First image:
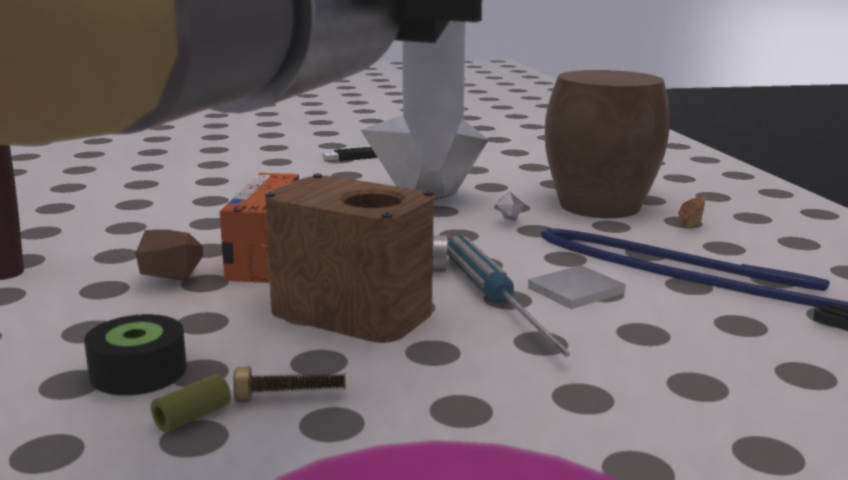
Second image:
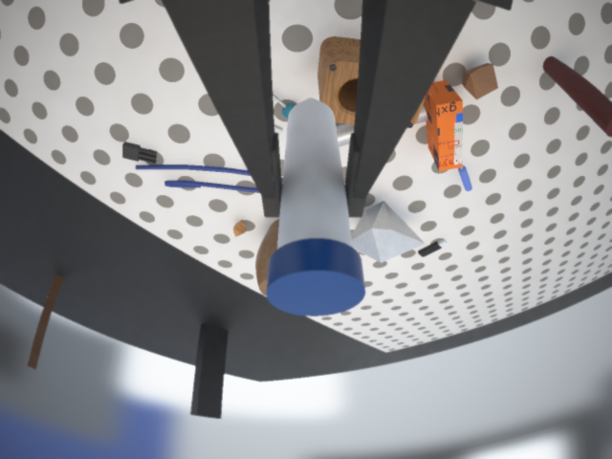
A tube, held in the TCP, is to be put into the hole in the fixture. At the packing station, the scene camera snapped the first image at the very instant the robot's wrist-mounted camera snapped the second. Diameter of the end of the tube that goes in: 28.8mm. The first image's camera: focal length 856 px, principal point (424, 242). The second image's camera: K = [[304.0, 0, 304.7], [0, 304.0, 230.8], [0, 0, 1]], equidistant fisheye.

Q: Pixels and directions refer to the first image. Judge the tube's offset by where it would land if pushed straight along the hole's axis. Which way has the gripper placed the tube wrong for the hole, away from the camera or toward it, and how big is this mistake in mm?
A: Toward the camera, 21.3 mm.

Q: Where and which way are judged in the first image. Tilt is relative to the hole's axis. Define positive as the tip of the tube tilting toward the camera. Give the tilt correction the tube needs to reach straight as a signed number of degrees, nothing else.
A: 2

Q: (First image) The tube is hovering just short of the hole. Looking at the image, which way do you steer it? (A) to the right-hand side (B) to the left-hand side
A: B

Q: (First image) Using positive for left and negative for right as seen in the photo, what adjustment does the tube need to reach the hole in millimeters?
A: +30.2 mm

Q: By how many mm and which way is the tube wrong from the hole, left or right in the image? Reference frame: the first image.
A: 30.2 mm right
